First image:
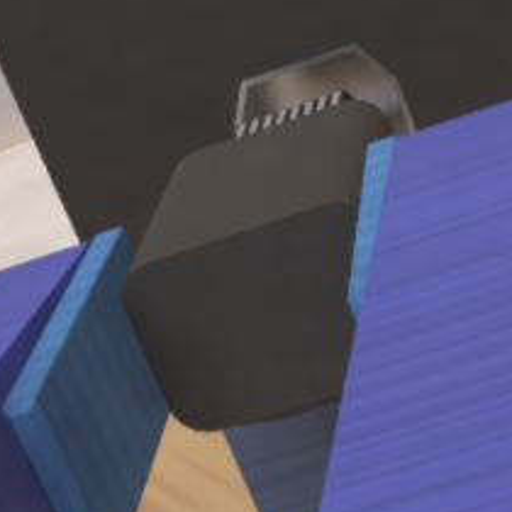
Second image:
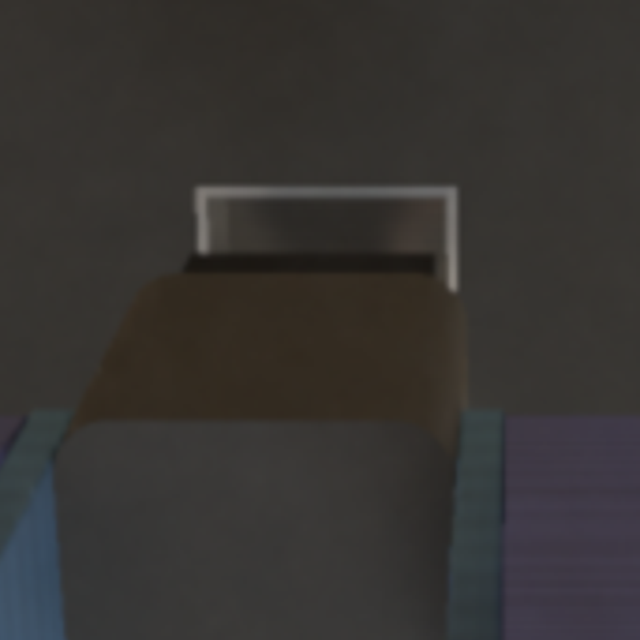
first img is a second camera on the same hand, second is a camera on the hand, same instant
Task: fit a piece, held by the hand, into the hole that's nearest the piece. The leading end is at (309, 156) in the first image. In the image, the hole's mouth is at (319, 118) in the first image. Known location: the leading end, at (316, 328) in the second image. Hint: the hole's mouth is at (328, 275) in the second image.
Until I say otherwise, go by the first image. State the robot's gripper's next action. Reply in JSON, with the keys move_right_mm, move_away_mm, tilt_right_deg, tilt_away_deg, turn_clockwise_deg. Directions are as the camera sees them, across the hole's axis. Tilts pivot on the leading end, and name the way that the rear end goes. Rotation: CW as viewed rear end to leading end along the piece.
{"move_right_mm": 0.1, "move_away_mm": 0.0, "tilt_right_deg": 0, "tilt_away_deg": 0, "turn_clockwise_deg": 0}
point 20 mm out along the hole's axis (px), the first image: (300, 198)
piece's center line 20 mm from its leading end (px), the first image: (287, 249)
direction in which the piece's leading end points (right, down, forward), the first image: [0.00, -0.37, 0.93]
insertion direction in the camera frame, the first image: [0.00, -0.37, 0.93]
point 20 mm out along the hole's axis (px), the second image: (300, 385)
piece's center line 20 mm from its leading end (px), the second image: (282, 457)
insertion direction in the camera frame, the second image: [0.00, -0.37, 0.93]
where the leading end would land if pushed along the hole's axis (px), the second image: (329, 275)
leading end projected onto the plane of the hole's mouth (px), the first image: (318, 118)
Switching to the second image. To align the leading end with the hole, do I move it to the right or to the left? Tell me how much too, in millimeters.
0 mm
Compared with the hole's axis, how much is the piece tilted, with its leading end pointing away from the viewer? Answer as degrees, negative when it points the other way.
0
